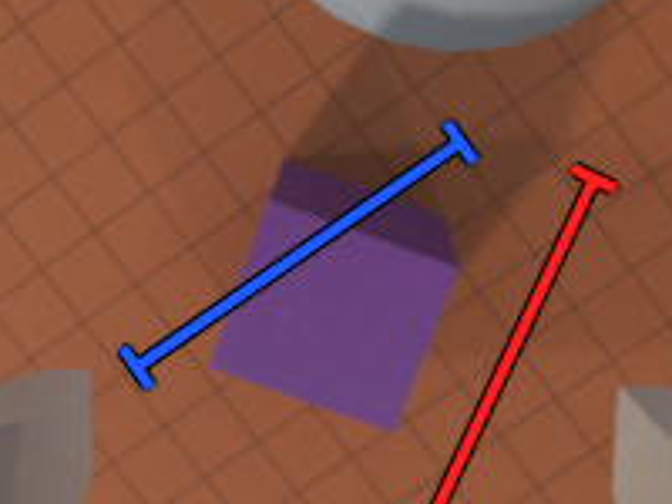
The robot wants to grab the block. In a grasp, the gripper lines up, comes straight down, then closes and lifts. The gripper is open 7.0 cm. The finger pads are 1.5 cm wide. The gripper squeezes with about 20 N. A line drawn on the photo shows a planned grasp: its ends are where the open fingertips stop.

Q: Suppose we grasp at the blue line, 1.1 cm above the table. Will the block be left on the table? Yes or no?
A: No
